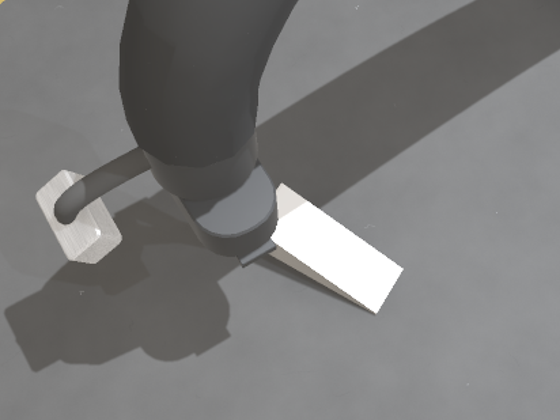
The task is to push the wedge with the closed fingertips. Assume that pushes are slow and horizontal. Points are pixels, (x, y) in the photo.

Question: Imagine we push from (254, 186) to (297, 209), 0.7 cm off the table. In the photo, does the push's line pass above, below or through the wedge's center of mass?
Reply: Above it

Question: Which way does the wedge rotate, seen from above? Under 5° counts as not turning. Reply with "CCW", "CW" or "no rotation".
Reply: CW
